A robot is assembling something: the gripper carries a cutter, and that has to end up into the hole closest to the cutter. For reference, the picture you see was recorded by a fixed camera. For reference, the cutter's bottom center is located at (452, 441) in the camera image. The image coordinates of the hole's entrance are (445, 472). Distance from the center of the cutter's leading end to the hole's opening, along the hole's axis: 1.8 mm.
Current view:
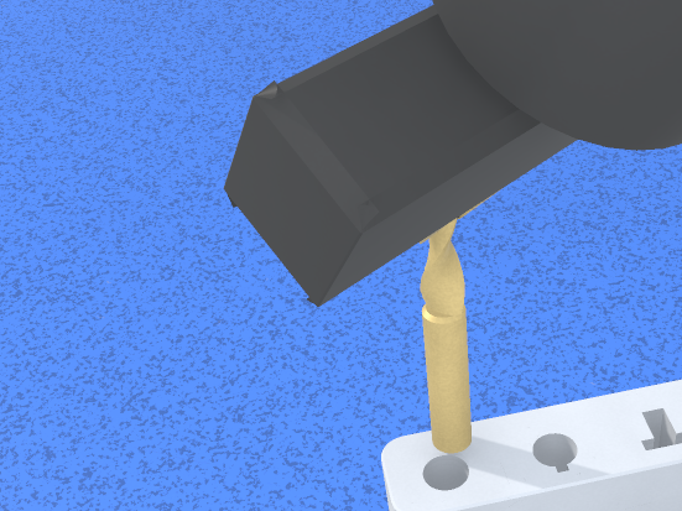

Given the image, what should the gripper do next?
Swing the cutter's tail end 3° towards the camera, pivoting on its bottom. Move the cutter 2.6 mm left and 10.1 mm towards the camera. Then push it straight in.
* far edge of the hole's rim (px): (444, 455)
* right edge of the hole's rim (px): (469, 470)
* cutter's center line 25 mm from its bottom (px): (448, 379)
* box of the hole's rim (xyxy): [422, 455, 469, 490]
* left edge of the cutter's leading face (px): (436, 443)
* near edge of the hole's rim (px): (447, 490)
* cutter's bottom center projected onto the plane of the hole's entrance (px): (452, 446)
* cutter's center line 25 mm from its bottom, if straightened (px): (447, 382)
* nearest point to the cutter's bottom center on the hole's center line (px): (445, 468)
